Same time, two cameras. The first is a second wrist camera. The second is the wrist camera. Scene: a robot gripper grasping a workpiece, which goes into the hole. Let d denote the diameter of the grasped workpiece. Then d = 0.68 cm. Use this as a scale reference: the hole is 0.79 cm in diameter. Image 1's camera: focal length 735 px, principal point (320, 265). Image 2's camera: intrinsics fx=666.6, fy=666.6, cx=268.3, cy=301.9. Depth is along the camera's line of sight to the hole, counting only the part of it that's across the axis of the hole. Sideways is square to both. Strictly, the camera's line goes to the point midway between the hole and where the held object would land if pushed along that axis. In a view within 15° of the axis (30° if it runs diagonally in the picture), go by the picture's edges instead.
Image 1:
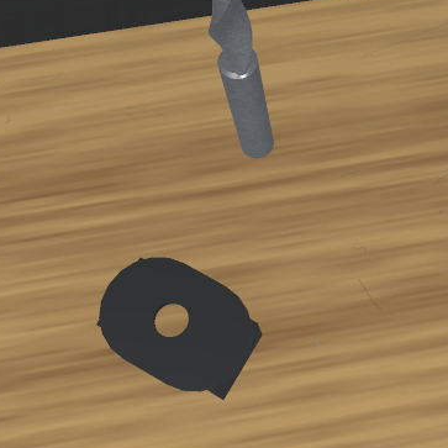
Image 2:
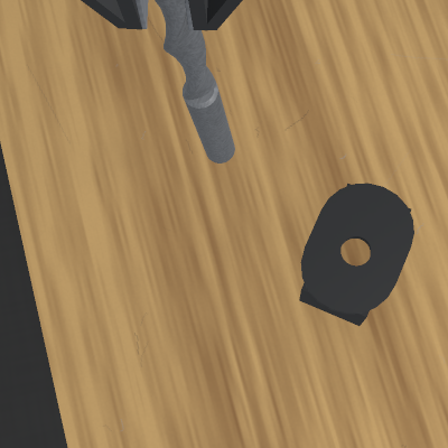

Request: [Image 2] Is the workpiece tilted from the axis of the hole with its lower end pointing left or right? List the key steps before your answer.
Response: Lower end at (220, 150)
50 mm back along its center line: (179, 29)
If it were straight, that would be at (195, 16)
The difference has a component of 15.1 px left
At about 6.38 px/mm, that's 15.1 / 6.38 = 2.4 mm
Its rear end leans asin(2.4 / 50) = 3° that way, so its lower end points right
So: Right

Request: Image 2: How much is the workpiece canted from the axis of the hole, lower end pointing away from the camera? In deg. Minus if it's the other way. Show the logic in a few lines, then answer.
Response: Lower end at (220, 150)
50 mm back along its center line: (179, 29)
If it were straight, that would be at (195, 16)
The difference has a component of 13.6 px closer to the camera
At about 5.78 px/mm, that's 13.6 / 5.78 = 2.4 mm
Its rear end leans asin(2.4 / 50) = 3° that way, so its lower end points farther from the camera
So: 3

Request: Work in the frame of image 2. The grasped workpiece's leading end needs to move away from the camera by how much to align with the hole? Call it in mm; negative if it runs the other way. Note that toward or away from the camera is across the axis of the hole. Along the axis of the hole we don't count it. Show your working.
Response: Image 2: lower end at (220, 150), hole at (356, 250)
Image 1: lower end at (257, 145), hole at (170, 319)
Let g be the gap along the axis, d the offset away from image 2's camera, and s the offset to the right in image 2
s ≈ -34.9 mm
In image 2 it looks 8.7 mm out along the axis: 0.29 g + 0.9 d + 0.33 s = 8.7
In image 1 it looks 13.9 mm out along the axis: 0.28 g - 0.79 d - 0.54 s = 13.9
Solving: g = 23.9 mm, d = 14.7 mm
So: -14.7

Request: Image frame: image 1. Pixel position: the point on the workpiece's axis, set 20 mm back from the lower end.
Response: (244, 91)

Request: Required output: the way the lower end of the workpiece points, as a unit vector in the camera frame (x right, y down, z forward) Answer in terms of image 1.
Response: [0.03, 0.32, 0.95]

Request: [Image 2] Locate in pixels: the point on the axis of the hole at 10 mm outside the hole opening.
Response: (361, 239)

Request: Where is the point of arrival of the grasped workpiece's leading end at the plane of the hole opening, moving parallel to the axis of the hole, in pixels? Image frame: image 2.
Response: (227, 187)

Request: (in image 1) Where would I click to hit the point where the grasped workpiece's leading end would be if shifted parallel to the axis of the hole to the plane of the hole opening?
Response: (265, 188)

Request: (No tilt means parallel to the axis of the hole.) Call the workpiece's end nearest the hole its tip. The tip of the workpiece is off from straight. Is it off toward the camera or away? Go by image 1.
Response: toward

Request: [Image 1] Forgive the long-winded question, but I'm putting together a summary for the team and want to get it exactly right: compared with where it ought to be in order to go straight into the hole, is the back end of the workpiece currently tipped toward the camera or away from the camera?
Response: Away
